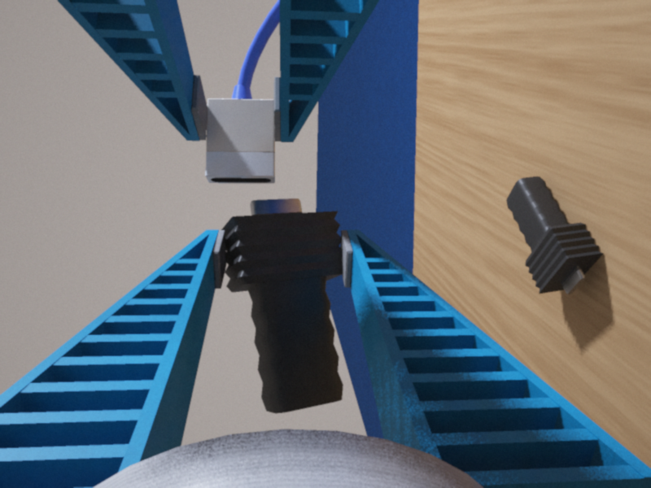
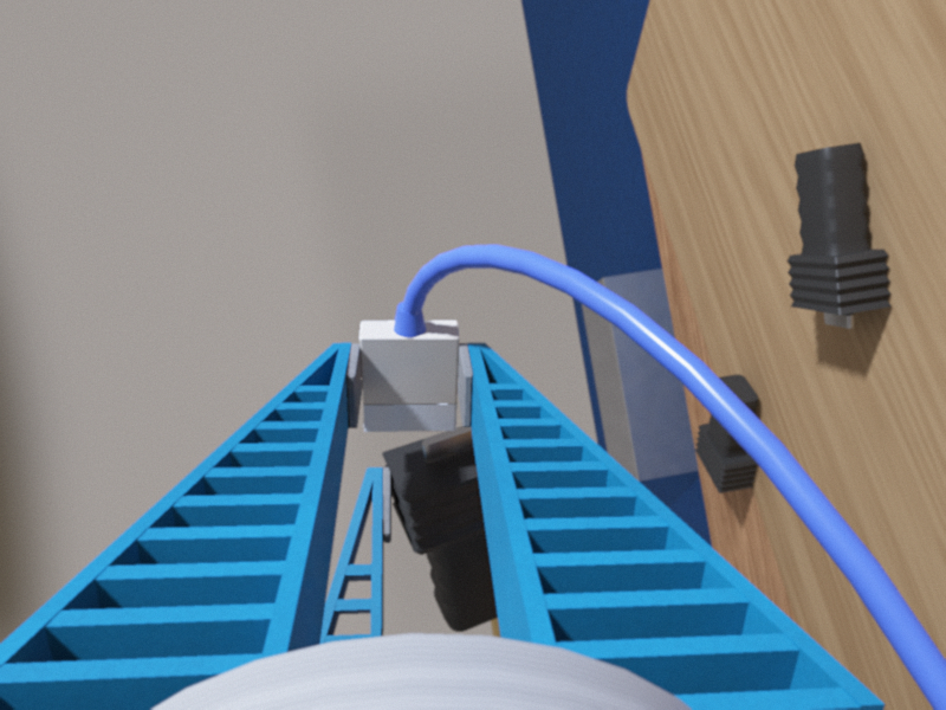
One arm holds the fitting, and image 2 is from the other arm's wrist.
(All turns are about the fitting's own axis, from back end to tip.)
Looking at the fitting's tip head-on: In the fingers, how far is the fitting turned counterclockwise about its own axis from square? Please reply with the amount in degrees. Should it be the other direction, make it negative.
18
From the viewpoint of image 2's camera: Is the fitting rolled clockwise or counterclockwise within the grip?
Counterclockwise
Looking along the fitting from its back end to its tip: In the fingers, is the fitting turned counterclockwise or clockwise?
Clockwise
